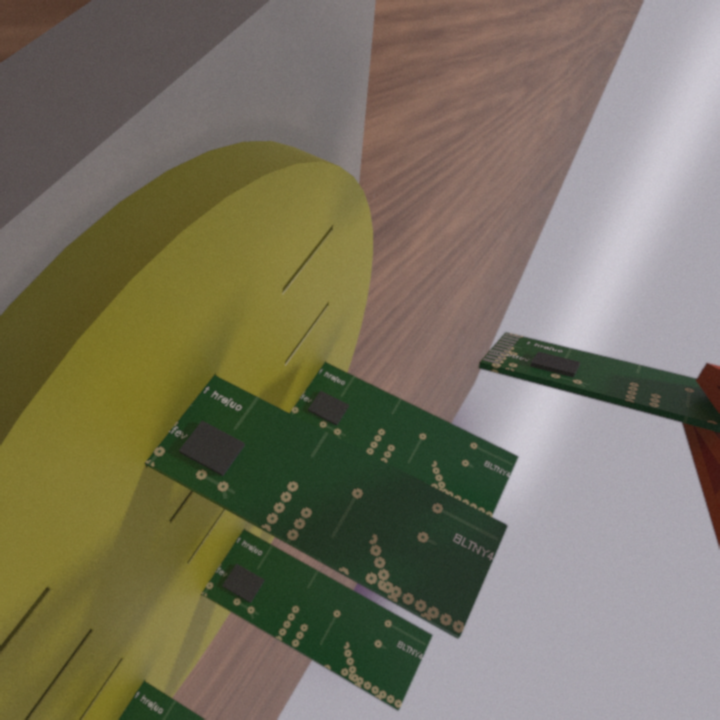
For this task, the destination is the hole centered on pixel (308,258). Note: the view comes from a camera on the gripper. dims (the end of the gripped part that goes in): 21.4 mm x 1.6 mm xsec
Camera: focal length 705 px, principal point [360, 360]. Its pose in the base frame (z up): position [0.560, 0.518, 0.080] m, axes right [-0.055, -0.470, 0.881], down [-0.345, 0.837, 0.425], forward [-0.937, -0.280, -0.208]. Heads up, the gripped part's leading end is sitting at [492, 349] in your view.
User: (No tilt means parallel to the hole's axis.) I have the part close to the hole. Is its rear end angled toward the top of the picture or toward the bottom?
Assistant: Top
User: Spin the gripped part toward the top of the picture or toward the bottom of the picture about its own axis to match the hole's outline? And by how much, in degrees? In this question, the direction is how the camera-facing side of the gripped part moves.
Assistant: 29° down
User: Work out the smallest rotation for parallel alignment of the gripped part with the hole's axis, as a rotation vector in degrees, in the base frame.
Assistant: [-6, -12, 0]
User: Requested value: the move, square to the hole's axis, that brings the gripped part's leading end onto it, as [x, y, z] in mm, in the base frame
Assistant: [12.7, 3.7, 0.0]
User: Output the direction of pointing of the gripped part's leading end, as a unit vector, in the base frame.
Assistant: [-0.20, 0.11, -0.97]
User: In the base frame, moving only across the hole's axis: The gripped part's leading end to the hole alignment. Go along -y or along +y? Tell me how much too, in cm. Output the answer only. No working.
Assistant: 0.37 cm +y
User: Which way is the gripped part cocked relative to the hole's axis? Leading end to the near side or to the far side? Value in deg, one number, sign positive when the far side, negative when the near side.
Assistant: 9
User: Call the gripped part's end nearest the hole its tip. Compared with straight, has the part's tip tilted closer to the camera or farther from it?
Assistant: Farther from the camera.
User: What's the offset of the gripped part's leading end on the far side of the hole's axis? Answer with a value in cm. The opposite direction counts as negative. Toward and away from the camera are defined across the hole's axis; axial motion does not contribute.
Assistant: 1.31
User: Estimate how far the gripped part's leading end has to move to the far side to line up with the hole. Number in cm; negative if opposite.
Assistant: -1.31
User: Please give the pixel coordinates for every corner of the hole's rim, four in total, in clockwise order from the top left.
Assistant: [332, 224], [332, 230], [283, 293], [282, 288]
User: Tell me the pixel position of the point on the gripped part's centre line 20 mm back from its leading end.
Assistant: [581, 371]
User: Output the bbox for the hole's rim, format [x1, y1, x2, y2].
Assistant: [282, 224, 332, 293]
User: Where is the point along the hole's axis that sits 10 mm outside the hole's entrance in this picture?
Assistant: [348, 276]
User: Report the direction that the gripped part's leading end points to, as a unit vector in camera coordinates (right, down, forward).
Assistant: [-0.90, -0.25, 0.36]
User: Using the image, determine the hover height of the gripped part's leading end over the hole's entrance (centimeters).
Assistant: 4.40
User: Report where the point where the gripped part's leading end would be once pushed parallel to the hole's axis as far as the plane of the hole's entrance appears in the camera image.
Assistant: [322, 271]
